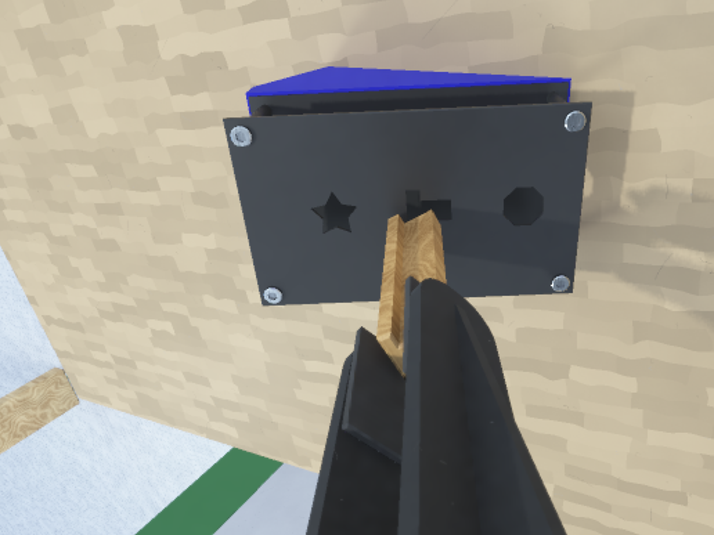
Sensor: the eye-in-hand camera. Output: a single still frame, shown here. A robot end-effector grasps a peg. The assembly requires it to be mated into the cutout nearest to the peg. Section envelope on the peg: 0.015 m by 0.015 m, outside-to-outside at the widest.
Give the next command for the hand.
Roll the peg 25° clockwise, as seen from its tail end. Move the peg 4.3 mm right and 4.1 mm to the near side. Then slide it straight in.
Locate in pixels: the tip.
(417, 226)
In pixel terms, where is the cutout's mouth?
(429, 210)
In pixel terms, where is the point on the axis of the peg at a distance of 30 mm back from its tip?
(417, 264)
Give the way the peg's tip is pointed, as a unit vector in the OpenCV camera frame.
[-0.01, -0.52, 0.85]
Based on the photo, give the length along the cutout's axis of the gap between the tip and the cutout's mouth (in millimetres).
3.8 mm
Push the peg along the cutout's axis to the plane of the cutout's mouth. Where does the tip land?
(417, 222)
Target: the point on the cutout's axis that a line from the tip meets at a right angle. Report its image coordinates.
(429, 214)
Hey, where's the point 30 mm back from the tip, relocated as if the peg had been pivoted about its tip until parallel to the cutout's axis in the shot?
(417, 264)
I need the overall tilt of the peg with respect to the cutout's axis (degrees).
0°
